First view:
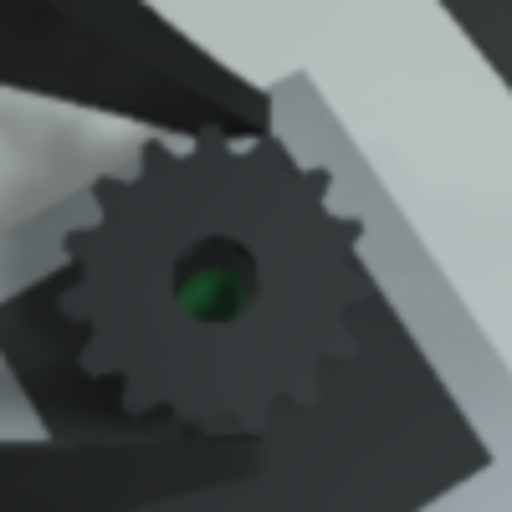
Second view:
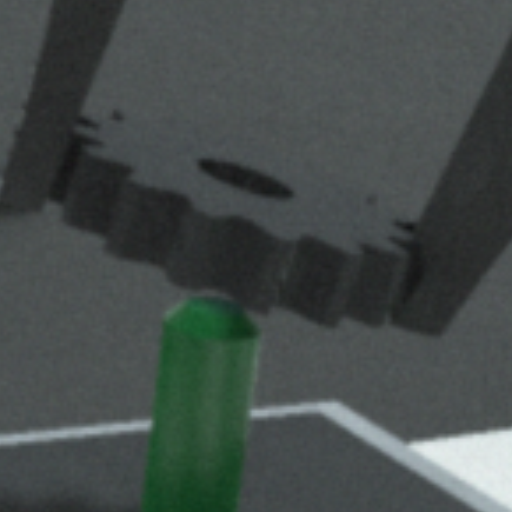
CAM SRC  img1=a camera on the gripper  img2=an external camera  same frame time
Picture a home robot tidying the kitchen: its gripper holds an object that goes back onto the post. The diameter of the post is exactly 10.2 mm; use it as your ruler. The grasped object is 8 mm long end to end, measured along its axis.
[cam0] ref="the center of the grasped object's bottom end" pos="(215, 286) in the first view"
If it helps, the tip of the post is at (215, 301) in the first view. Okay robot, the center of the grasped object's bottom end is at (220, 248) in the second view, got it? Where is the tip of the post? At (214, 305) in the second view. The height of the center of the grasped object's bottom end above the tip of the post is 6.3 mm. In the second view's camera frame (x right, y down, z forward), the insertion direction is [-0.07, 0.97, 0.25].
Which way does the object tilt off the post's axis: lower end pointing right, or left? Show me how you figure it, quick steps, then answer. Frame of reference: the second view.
Lower end at (220, 248)
10 mm back along its center line: (252, 160)
If it were straight, that would be at (232, 156)
The difference has a component of 19.9 px right
At about 9.88 px/mm, that's 19.9 / 9.88 = 2.0 mm
Its top leans asin(2.0 / 10) = 12° that way, so its lower end points left
Final answer: Left
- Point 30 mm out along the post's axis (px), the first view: (213, 220)
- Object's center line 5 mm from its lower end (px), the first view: (215, 282)
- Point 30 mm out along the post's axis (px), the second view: (249, 28)
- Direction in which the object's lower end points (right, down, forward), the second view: [-0.27, 0.93, 0.26]
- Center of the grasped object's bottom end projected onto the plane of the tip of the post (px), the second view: (213, 305)
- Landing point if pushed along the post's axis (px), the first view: (215, 300)
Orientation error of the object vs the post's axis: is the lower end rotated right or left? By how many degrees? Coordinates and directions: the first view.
0°
